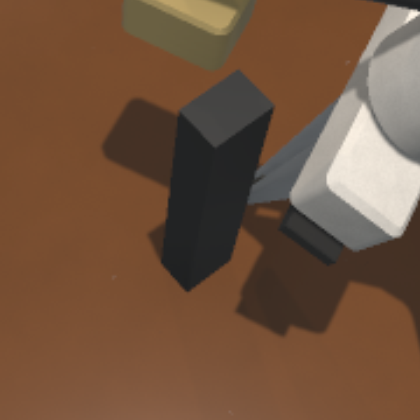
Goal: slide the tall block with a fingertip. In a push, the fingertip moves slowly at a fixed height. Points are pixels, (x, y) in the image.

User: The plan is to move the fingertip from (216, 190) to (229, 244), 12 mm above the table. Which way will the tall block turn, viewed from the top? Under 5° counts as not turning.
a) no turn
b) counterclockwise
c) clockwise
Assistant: c
